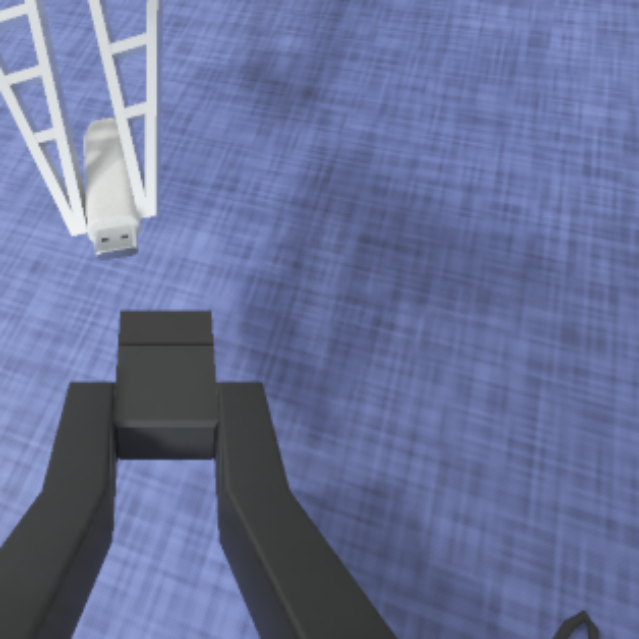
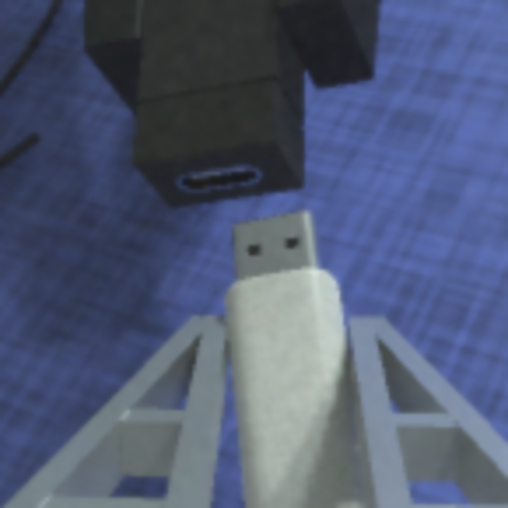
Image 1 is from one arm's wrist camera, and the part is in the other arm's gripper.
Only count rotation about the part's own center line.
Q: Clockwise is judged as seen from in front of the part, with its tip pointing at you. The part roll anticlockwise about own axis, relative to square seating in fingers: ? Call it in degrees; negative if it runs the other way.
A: -11
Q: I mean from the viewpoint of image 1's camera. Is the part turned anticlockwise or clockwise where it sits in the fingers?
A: Clockwise
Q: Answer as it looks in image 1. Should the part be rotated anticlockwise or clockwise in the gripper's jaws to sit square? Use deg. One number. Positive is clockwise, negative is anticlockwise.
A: -11
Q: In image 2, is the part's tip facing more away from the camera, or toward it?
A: Away
